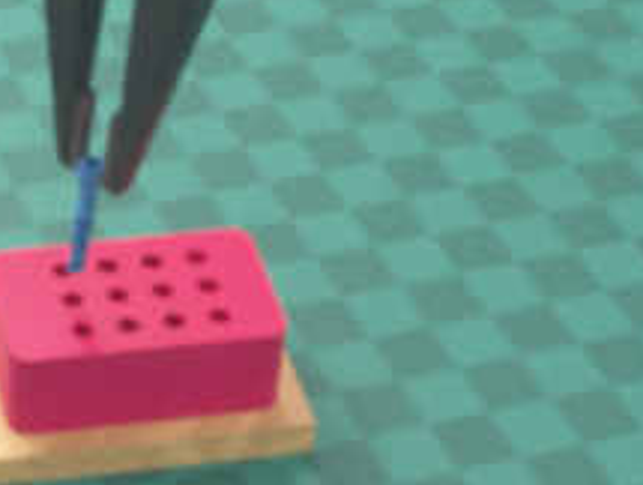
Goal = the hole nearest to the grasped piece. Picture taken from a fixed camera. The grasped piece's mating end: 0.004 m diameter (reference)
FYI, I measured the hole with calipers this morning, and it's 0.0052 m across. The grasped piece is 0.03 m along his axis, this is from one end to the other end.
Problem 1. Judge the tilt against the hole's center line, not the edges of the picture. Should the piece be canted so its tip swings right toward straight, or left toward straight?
Right

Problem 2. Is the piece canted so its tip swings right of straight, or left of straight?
Left
